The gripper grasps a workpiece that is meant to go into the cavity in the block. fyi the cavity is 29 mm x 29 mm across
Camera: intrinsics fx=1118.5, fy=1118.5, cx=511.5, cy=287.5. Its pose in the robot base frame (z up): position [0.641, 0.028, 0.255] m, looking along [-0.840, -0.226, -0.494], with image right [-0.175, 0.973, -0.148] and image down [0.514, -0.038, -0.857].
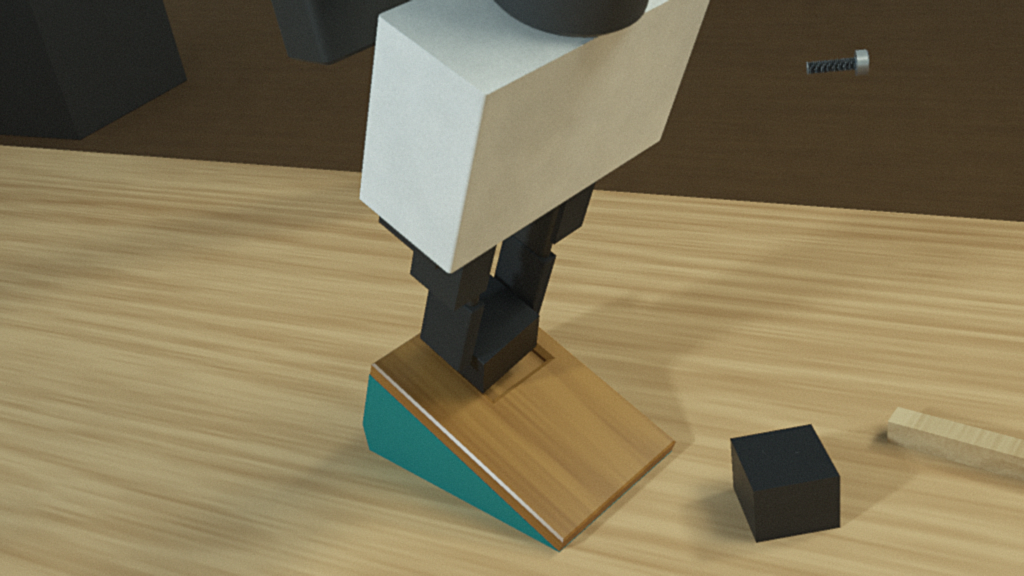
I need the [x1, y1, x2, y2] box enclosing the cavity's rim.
[436, 309, 547, 397]

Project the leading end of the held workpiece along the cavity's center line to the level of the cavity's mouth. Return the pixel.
(481, 354)

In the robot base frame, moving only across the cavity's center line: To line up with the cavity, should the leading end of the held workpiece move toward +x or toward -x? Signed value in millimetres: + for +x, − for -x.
-2.3

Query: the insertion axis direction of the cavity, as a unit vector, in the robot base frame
[-0.24, -0.36, -0.90]

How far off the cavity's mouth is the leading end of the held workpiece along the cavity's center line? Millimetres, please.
4.7 mm

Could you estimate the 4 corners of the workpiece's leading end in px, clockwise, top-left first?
(429, 345), (483, 300), (536, 346), (483, 393)

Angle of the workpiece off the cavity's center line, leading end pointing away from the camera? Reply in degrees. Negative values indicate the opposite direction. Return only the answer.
+11.3

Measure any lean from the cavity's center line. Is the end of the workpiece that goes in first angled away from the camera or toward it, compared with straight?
away

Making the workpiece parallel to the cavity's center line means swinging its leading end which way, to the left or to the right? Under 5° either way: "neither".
left

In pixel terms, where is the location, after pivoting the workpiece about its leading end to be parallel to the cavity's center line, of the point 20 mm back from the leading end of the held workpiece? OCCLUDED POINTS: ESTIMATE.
(492, 309)

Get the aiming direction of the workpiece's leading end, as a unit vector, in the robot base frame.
[-0.42, -0.25, -0.87]

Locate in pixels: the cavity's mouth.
(492, 352)

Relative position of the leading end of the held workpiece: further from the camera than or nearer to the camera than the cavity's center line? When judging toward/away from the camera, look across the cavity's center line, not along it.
nearer

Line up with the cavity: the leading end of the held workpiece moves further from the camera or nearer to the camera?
further

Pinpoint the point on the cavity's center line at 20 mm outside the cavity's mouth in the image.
(501, 316)

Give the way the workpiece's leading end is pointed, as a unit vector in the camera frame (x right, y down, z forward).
[-0.04, 0.54, 0.84]
